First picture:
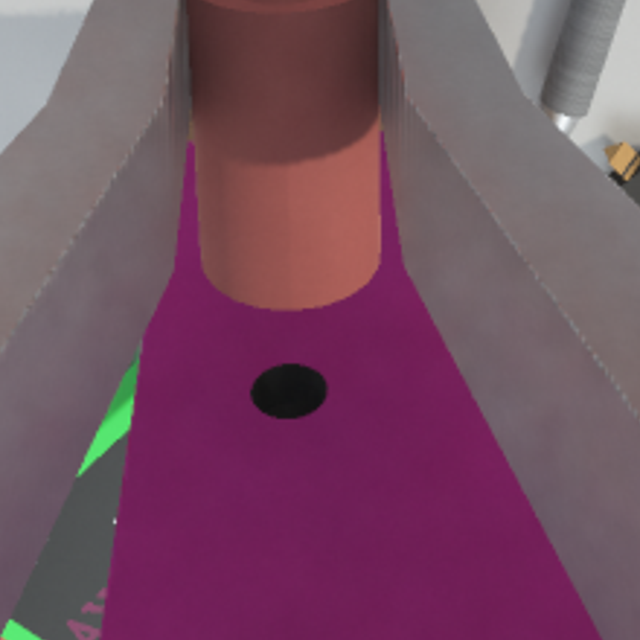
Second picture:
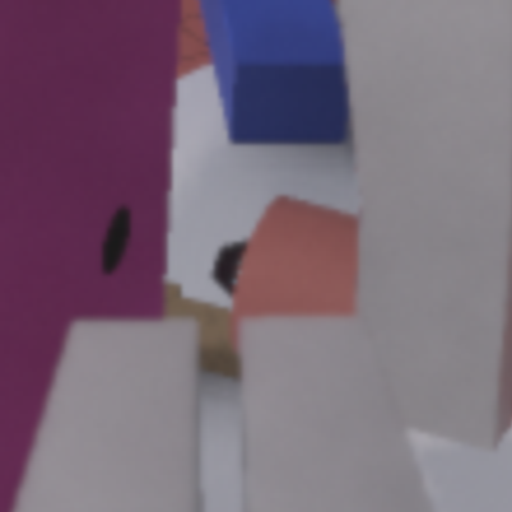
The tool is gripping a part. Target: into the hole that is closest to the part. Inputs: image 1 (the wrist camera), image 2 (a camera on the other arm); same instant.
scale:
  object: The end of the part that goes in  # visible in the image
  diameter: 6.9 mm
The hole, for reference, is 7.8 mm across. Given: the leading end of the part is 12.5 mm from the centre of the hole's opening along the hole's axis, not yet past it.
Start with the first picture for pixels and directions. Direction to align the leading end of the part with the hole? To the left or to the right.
left
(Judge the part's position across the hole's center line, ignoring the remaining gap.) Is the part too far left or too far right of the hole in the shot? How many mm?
Right, 0.8 mm
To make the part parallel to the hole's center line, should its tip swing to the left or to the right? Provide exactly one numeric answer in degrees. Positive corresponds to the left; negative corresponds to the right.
-1.2
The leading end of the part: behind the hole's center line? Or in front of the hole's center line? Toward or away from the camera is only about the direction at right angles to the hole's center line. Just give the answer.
in front
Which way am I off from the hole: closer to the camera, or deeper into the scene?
Closer to the camera.
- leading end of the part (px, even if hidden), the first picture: (292, 293)
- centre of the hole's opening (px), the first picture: (289, 390)
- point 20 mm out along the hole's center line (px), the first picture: (278, 219)
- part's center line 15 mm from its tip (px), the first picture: (287, 158)
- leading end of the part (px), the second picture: (220, 263)
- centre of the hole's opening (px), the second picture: (116, 240)
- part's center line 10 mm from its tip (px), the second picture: (307, 288)
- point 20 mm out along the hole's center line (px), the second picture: (287, 287)
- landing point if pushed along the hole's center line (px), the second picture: (113, 233)
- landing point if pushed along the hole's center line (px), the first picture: (298, 399)
